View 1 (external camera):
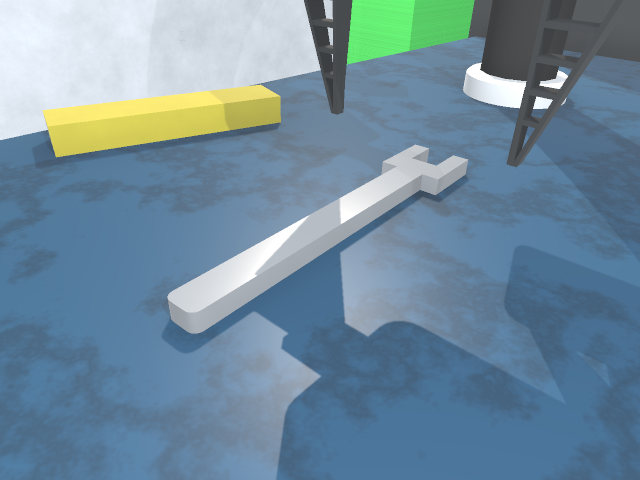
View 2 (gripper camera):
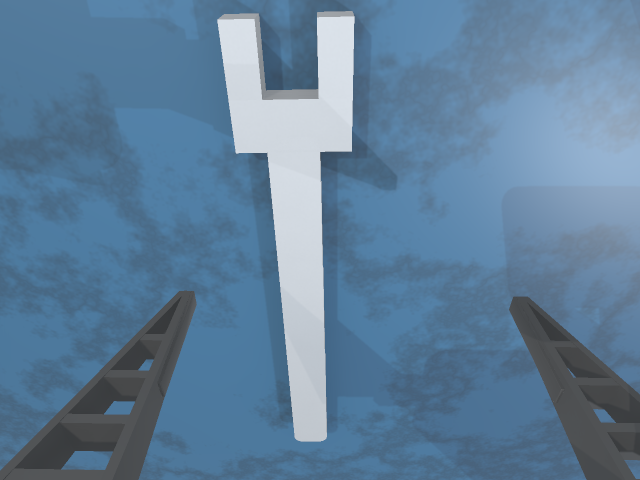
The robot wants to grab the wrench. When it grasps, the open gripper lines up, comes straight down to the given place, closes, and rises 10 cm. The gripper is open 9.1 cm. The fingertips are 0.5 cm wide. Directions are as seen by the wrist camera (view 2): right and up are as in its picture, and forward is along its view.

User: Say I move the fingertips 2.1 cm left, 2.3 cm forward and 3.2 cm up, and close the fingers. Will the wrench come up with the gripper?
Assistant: Yes
